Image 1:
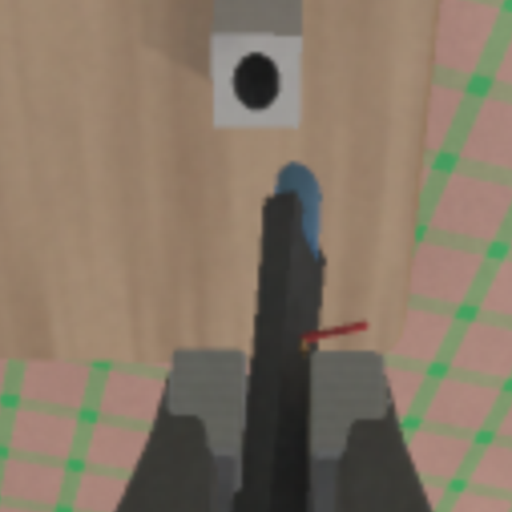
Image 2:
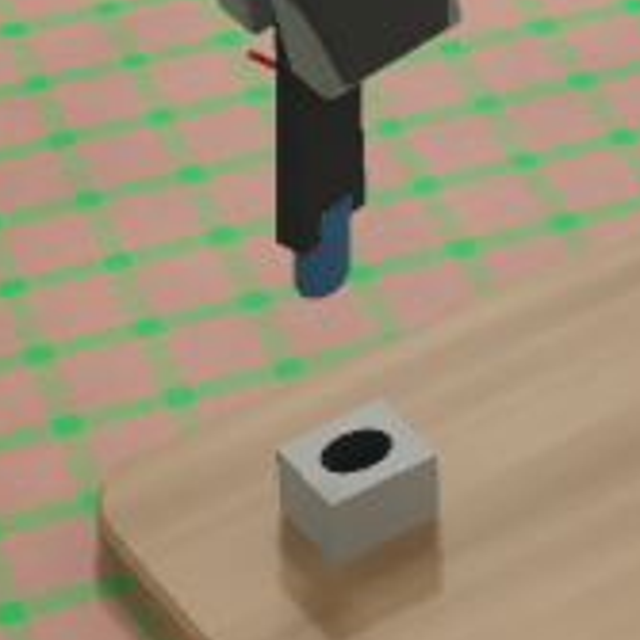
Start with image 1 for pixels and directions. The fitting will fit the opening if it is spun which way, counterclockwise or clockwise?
clockwise
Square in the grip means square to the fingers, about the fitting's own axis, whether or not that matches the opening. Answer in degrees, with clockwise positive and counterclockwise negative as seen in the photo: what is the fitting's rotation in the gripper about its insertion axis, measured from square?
-20.3°
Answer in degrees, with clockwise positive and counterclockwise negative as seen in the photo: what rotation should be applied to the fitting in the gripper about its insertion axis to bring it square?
+20.3°
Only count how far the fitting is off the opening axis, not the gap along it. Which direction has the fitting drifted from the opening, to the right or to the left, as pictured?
It has drifted to the right.
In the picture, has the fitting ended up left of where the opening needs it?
No
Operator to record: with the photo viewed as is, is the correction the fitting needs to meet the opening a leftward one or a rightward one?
Leftward
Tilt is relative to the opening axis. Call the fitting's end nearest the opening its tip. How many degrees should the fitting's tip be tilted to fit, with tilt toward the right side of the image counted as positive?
-2.8°
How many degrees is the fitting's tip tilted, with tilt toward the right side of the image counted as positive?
2.8°
